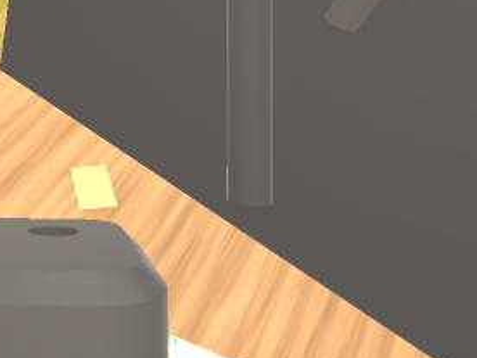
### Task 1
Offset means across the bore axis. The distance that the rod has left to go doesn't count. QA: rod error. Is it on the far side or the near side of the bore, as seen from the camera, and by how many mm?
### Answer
Far side, 10.4 mm

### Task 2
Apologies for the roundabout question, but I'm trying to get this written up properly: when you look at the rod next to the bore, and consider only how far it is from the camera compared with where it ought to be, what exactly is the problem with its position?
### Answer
It's too far from the camera

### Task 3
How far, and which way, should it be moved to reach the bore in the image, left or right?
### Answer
24.8 mm left

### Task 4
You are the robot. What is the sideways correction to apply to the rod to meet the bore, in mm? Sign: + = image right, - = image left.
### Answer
-24.8 mm
